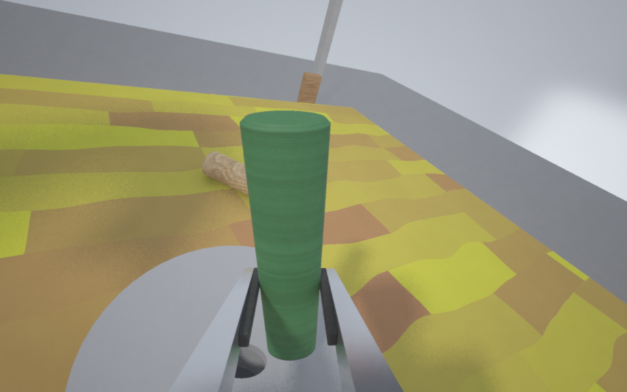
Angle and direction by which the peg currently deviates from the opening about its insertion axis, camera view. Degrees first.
3.3° counterclockwise
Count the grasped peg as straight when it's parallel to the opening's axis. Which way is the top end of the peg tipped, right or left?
It's tipped left.
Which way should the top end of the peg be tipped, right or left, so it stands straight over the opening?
It should be tipped right.
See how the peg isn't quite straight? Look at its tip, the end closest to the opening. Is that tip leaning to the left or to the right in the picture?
Right
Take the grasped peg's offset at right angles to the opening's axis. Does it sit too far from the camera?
Yes.
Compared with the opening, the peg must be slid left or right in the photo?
Left
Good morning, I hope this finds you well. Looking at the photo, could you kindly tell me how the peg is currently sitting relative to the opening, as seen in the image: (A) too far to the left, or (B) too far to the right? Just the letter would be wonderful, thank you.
B
